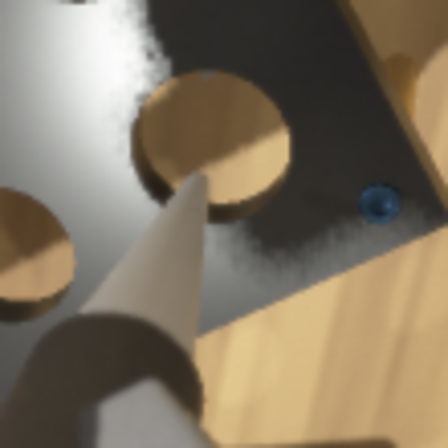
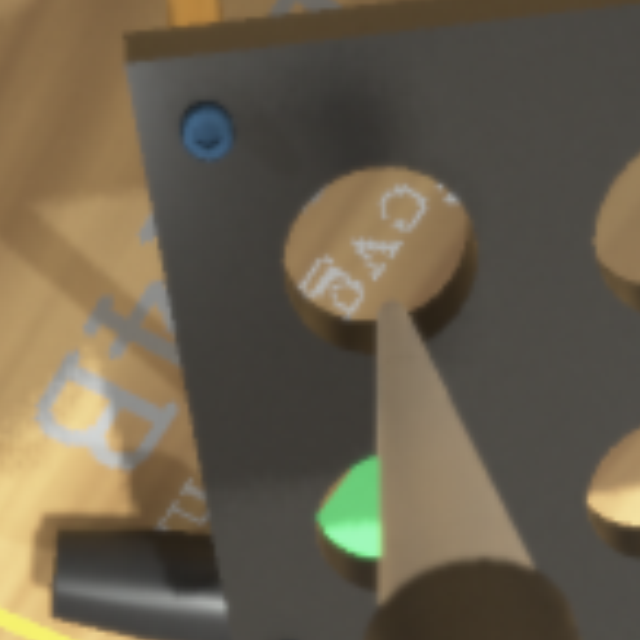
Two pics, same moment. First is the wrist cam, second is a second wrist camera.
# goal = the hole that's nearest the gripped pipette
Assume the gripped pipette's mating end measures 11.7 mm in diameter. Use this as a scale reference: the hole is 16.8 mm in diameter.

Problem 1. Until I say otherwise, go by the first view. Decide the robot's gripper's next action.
It's lined up and straight, so slide it straight in.
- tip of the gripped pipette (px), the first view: (198, 183)
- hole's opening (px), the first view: (208, 150)
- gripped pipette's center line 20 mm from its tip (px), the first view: (163, 268)
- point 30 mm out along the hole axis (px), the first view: (158, 273)
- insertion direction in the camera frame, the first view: [0.23, -0.53, 0.82]
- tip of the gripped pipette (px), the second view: (391, 313)
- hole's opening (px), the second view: (381, 265)
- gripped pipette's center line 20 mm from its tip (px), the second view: (423, 451)
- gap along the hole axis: 9 mm
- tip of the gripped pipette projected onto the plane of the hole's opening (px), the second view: (379, 262)
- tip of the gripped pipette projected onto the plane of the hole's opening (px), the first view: (211, 151)
